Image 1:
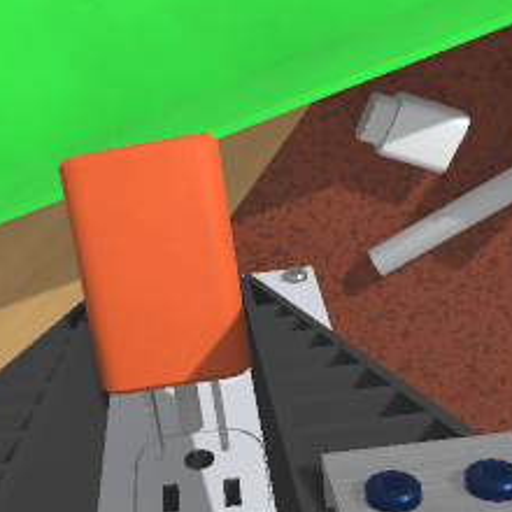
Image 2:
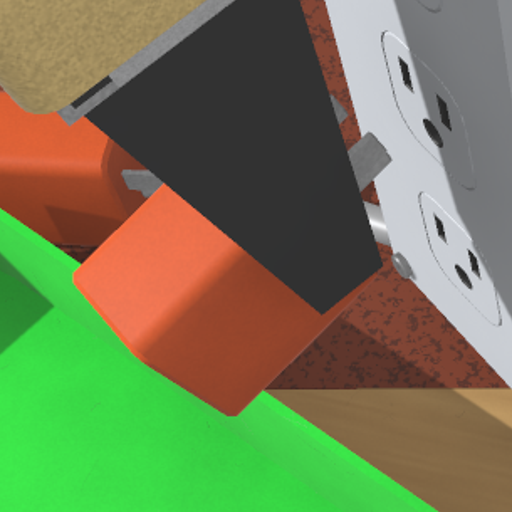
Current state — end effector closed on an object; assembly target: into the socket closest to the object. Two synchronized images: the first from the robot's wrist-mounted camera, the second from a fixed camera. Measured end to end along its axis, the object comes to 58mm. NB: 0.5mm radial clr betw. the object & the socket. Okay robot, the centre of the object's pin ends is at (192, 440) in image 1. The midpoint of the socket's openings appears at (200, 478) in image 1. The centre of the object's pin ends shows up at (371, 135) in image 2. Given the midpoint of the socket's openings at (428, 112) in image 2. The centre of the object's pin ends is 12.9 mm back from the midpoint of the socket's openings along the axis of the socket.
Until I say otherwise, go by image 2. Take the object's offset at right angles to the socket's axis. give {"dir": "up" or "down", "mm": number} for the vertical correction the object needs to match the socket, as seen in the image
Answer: {"dir": "down", "mm": 2}
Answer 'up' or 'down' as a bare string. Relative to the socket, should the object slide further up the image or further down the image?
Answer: down
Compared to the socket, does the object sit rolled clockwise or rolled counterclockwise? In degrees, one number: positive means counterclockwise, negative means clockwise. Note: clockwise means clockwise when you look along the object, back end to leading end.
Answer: +1
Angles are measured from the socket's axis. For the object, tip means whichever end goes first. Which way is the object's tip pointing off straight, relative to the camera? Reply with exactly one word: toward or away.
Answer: toward
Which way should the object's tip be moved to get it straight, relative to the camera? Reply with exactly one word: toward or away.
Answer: away
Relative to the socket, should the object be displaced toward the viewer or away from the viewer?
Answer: Away from the viewer
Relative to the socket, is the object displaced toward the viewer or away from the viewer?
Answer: Toward the viewer
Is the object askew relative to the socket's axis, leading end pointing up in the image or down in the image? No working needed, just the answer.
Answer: up
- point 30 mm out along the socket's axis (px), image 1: (181, 361)
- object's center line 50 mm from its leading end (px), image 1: (148, 188)
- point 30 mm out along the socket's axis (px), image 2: (298, 190)
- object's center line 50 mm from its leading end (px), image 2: (183, 321)
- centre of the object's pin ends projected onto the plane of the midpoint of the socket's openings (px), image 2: (426, 102)
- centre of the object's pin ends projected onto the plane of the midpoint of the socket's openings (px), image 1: (200, 487)
